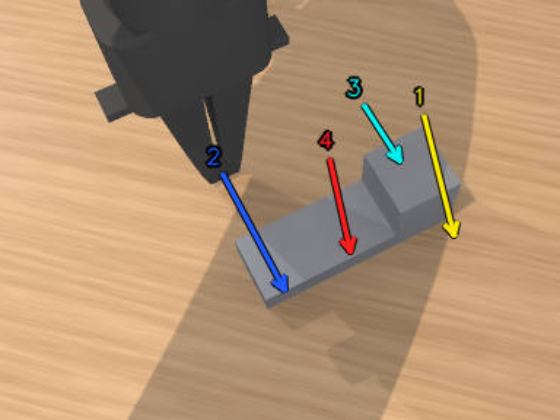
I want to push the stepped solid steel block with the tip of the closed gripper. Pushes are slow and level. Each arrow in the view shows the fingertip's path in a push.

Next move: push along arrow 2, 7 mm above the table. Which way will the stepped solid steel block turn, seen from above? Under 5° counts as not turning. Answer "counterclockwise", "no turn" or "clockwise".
counterclockwise
